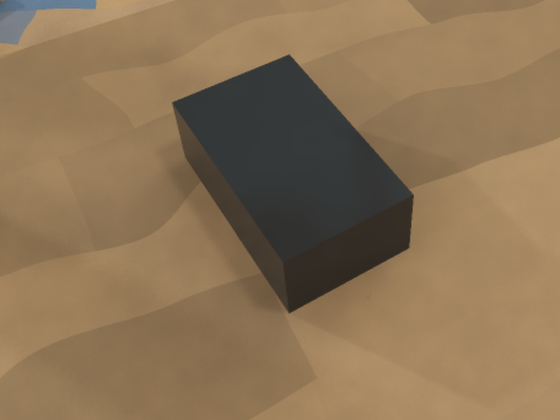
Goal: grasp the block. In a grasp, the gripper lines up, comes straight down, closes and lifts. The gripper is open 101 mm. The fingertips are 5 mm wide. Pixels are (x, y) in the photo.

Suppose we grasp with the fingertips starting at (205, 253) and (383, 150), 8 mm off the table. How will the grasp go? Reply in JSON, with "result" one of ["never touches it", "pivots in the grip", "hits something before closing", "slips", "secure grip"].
{"result": "secure grip"}
